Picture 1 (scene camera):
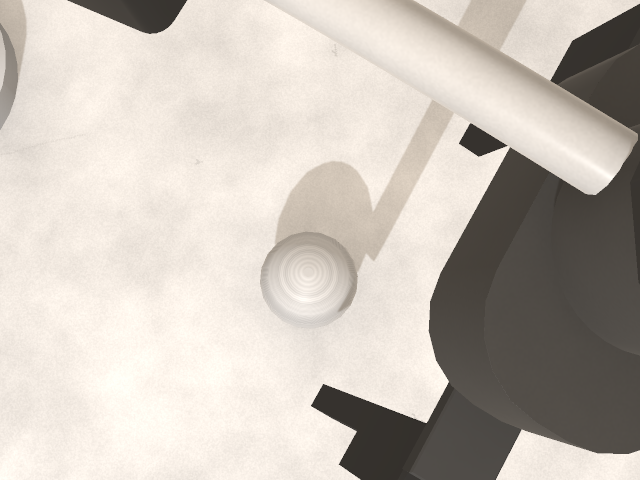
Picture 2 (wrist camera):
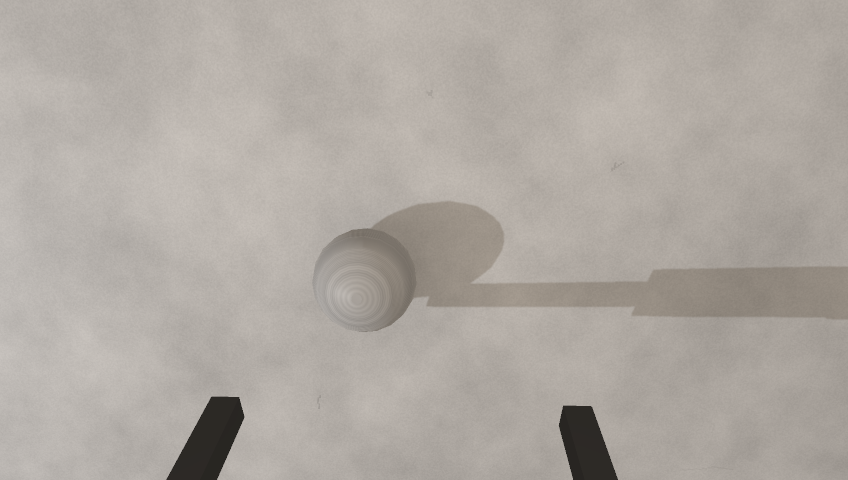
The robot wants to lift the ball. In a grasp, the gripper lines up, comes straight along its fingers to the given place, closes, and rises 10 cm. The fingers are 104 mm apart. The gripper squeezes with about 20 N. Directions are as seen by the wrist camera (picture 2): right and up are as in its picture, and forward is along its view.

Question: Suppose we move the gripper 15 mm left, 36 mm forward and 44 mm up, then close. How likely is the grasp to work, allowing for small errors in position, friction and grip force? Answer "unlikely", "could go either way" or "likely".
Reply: likely

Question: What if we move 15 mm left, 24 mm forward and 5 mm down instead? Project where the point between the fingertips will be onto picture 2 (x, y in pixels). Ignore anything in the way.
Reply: (363, 399)

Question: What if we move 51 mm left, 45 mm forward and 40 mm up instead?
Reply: (285, 276)

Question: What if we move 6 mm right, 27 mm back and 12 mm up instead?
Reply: (416, 403)

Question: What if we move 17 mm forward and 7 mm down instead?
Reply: (402, 412)
